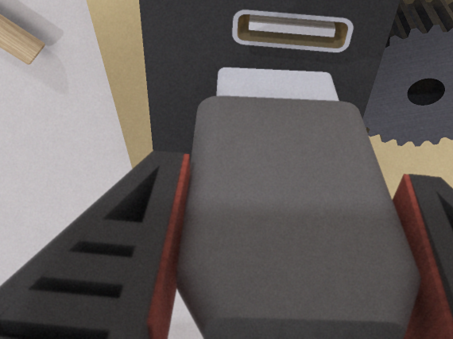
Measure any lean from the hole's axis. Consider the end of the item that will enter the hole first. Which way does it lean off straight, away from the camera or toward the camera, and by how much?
Away from the camera, 4°

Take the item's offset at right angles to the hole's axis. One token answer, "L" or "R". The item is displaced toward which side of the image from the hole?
L

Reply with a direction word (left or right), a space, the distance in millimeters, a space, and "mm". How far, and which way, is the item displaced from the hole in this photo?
left 4.1 mm

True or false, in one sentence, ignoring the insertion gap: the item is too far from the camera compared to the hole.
True, it is too far from the camera.

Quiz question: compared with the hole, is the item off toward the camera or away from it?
Away from it

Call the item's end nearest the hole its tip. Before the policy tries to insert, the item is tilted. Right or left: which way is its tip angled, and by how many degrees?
Left, 4 degrees

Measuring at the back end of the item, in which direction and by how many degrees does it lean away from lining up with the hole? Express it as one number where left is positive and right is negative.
-4°

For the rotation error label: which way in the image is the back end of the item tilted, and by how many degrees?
Right, 4°
